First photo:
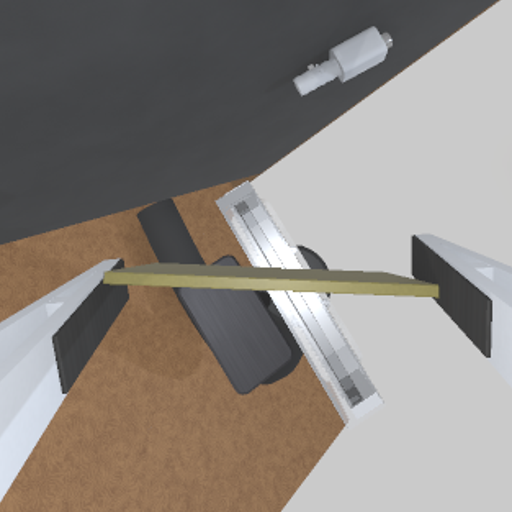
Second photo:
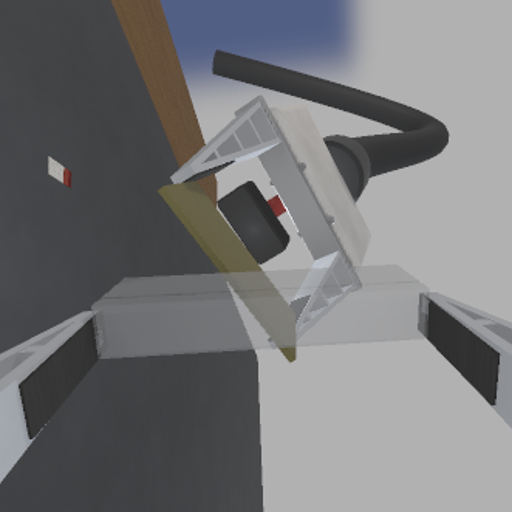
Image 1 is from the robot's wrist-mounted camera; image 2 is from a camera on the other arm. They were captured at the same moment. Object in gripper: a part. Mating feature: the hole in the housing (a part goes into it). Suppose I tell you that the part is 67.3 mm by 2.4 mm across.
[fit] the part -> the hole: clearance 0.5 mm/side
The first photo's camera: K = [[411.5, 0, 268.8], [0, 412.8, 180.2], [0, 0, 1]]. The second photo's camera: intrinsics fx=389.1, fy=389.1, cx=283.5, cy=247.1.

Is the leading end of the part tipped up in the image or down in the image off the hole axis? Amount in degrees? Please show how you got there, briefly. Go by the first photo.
Leading end at (270, 271)
30 mm back along its center line: (270, 280)
If it were straight, that would be at (264, 270)
The difference has a component of 10.4 px down in the image
At about 4.65 px/mm, that's 10.4 / 4.65 = 2.2 mm
Its back end leans asin(2.2 / 30) = 4° that way, so its leading end points up in the image
=> Up, 4°
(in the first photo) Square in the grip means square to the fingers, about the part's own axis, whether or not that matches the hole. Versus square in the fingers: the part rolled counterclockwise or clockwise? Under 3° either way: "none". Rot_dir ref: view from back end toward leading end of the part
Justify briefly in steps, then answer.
Across its leading end, its midline runs from (157, 267) to (383, 276)
Square in the fingers, that would run from (156, 280) to (382, 262)
So it's rolled about 7° clockwise
=> Clockwise
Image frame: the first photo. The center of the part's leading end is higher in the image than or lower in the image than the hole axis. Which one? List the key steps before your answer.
Leading end at (270, 271), hole at (295, 297)
Gap along the axis ≈ 7.4 mm
Pushed straight in, it lands at (271, 271)
Its miss has a component of 25.4 px up in the image
Scale that way ≈ 3.36 px/mm
Offset = 25.4 / 3.36 = 7.6 mm
=> Higher
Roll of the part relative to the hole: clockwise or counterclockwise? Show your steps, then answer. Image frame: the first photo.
Across its leading end, its midline runs from (157, 267) to (383, 276)
Matched to the hole, that would run from (213, 175) to (331, 374)
So it's rolled about 56° counterclockwise
=> Counterclockwise
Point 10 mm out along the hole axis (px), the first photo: (296, 299)
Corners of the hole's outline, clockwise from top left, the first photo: (234, 205), (243, 200), (363, 399), (353, 406)
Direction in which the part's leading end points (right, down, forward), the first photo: [0.00, 0.15, 0.99]
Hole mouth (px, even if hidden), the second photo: (264, 292)
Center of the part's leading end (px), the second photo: (229, 278)
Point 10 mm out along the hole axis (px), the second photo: (263, 282)
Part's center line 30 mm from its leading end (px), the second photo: (242, 256)
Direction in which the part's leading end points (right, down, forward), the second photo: [-0.02, 0.21, -0.98]
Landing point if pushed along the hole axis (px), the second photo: (227, 286)
